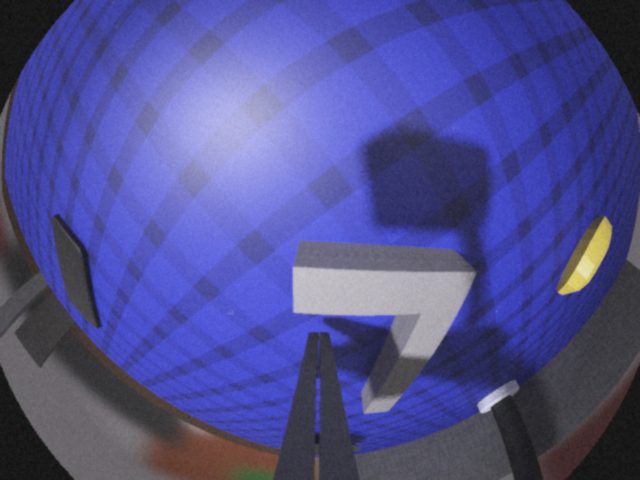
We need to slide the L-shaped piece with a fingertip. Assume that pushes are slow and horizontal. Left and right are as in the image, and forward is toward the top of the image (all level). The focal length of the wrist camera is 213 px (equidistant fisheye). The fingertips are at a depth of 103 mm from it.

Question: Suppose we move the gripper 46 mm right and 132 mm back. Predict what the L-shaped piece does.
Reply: It slides along with almost no turn.

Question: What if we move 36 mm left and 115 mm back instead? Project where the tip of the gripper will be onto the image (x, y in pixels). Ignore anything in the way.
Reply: [280, 406]

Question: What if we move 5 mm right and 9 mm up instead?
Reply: [329, 348]

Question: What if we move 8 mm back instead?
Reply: [319, 343]
